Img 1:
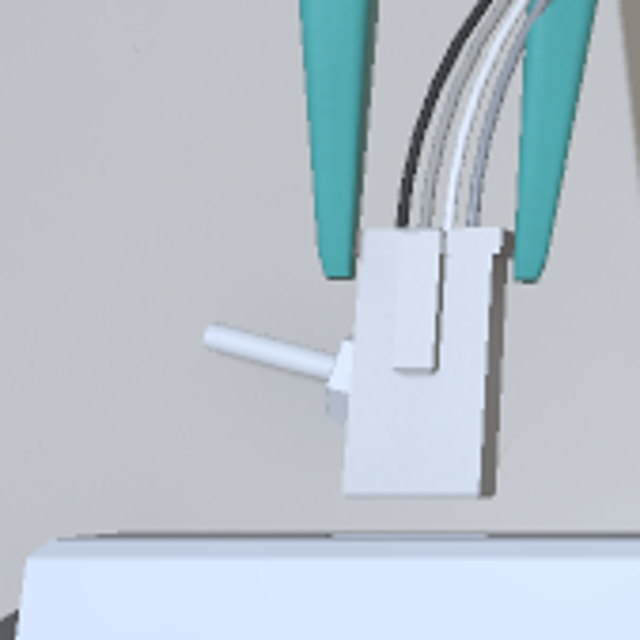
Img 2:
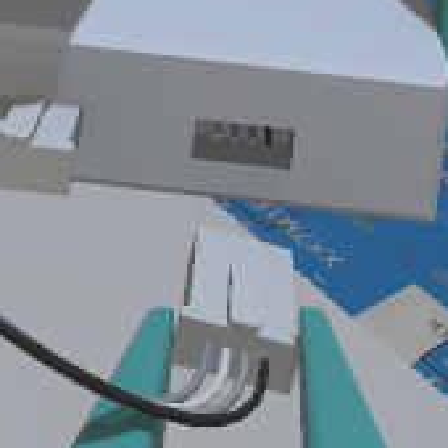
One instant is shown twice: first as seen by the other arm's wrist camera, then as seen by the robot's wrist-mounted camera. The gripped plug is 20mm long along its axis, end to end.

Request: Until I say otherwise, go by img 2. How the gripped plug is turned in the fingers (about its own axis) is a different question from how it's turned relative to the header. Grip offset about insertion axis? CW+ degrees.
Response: +15°

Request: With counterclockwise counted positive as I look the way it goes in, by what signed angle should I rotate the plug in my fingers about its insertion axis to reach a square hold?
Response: 15°

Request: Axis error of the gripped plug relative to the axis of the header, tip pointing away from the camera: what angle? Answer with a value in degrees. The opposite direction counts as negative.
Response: 0

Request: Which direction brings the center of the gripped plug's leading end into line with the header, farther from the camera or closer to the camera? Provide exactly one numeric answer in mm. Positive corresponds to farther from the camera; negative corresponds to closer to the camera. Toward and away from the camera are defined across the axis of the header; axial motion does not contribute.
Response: -12

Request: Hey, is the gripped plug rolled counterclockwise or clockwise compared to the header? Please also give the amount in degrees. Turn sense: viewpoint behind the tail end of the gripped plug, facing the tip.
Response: Clockwise, 9 deg
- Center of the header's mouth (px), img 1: (404, 535)
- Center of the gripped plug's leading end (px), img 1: (419, 498)
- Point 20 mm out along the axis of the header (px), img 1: (424, 248)
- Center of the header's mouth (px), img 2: (242, 145)
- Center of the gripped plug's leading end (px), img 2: (239, 255)
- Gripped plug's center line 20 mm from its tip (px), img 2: (235, 354)
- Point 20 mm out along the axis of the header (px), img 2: (239, 228)
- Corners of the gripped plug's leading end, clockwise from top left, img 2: (198, 223), (291, 248), (280, 286), (188, 261)
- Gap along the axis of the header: 2 mm
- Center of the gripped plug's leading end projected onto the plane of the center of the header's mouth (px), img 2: (240, 245)
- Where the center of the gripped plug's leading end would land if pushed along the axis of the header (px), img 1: (416, 530)
